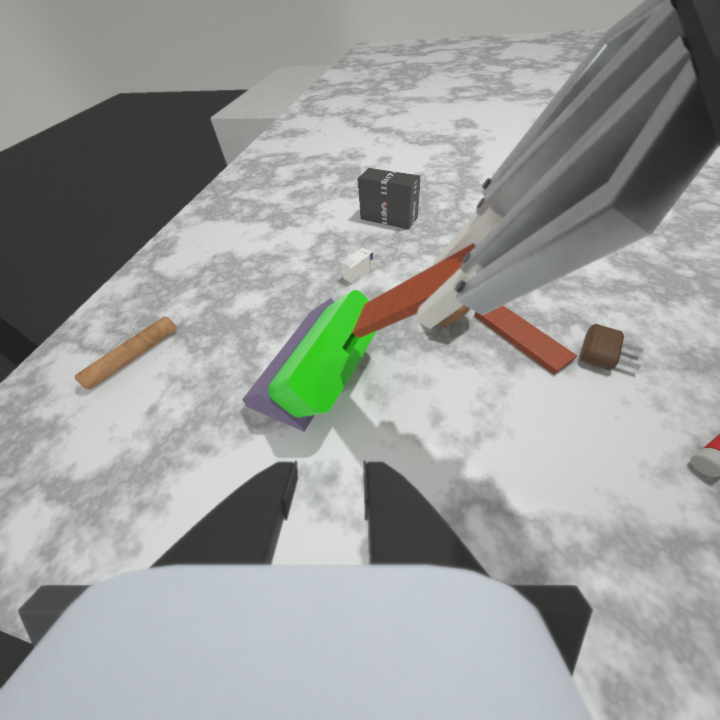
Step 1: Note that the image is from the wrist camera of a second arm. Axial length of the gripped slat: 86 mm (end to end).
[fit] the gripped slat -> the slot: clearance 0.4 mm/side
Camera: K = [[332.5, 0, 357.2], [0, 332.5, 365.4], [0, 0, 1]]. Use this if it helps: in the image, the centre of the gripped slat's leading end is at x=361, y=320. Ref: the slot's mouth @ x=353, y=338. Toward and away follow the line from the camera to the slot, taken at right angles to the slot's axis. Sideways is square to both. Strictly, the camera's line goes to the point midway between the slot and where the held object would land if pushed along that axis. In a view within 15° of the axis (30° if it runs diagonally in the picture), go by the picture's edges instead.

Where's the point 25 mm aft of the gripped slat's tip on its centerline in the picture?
x=386, y=308
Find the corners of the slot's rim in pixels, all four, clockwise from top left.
x=357, y=323, x=364, y=330, x=349, y=354, x=342, y=347
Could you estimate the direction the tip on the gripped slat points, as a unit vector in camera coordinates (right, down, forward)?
[-0.58, 0.18, 0.79]
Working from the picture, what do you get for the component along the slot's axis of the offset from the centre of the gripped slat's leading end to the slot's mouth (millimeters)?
26
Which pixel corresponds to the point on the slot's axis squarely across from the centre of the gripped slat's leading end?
x=375, y=328
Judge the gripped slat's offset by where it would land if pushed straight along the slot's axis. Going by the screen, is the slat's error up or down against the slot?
The error is up on the screen.
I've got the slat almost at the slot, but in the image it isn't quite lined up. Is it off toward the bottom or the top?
top
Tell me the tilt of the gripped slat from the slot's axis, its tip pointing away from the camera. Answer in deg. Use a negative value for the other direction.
+1
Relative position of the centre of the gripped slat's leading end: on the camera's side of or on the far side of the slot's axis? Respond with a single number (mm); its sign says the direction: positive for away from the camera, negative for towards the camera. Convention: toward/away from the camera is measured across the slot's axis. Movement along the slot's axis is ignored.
-8
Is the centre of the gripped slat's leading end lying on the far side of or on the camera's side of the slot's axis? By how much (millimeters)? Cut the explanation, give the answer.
8 mm to the camera's side
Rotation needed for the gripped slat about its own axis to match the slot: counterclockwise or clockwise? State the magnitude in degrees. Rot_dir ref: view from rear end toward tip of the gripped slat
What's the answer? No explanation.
9° clockwise
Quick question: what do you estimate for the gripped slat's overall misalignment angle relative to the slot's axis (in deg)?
1
